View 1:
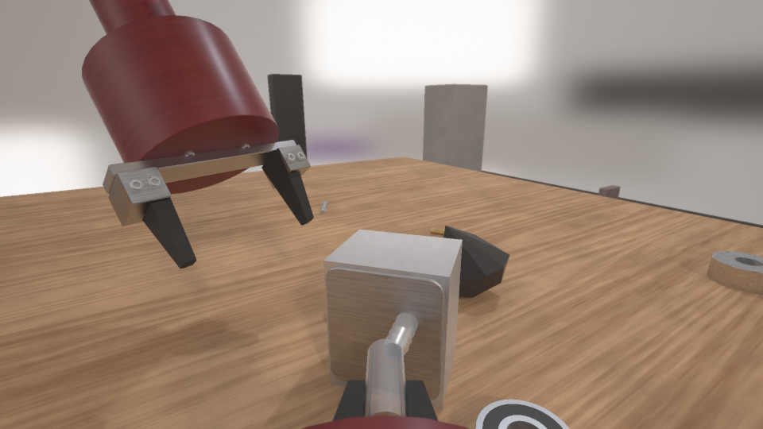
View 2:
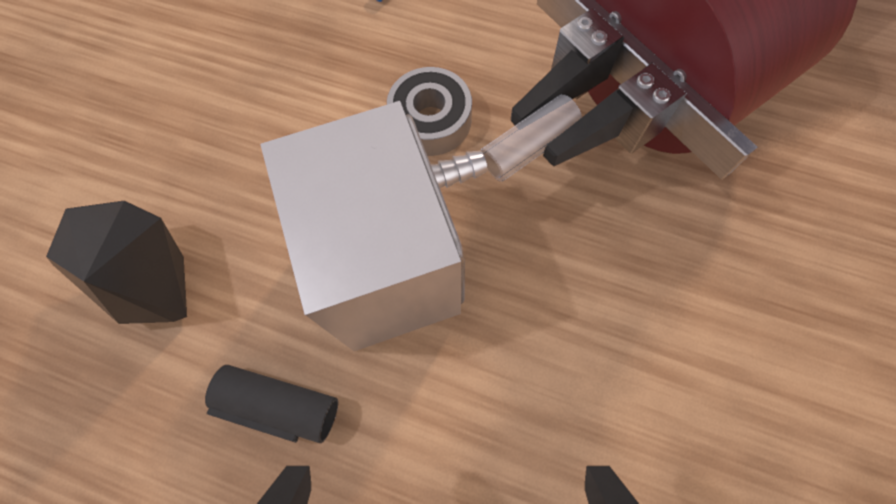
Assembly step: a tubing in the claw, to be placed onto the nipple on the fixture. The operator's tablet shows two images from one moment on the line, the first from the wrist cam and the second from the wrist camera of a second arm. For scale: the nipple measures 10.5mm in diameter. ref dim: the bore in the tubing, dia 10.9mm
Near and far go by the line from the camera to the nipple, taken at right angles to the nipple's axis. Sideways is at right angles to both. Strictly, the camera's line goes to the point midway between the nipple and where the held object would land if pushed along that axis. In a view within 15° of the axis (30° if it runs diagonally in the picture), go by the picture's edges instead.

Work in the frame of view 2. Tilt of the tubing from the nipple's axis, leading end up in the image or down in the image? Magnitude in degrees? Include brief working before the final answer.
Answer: Leading end at (491, 165)
30 mm back along its center line: (554, 122)
If it were straight, that would be at (566, 141)
The difference has a component of 22.0 px up in the image
At about 2.7 px/mm, that's 22.0 / 2.7 = 8.1 mm
Its rear end leans asin(8.1 / 30) = 16° that way, so its leading end points down in the image
So: 16° down
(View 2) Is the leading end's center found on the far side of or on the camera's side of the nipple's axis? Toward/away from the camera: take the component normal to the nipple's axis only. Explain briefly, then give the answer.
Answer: View 2: leading end at (491, 165), nipple at (483, 161)
View 1: leading end at (385, 353), nipple at (393, 351)
Let g be the gap along the axis, d the offset away from view 2's camera, and s the offset downward in view 2
s ≈ 2.4 mm
In view 2 it looks 2.4 mm out along the axis: 0.98 g - 0.21 d = 2.4
In view 1 it looks -2.5 mm across the axis (right is positive): 0.73 d - 0.68 s = -2.5
Solving: g = 2.2 mm, d = -1.2 mm
So: camera's side
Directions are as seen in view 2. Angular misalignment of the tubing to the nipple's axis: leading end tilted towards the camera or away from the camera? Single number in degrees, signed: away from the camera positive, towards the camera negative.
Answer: -7
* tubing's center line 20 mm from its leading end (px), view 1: (385, 389)
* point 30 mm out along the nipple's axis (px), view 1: (368, 406)
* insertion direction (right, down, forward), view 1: [0.30, -0.29, 0.91]
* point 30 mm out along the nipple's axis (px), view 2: (558, 136)
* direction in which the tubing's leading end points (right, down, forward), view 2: [-0.80, 0.58, -0.17]
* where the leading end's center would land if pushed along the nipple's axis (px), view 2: (486, 167)
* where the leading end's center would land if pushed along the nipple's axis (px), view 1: (387, 350)
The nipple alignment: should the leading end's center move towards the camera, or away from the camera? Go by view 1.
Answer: towards
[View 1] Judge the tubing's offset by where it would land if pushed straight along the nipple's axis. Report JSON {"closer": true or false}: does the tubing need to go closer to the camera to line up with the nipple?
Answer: {"closer": true}
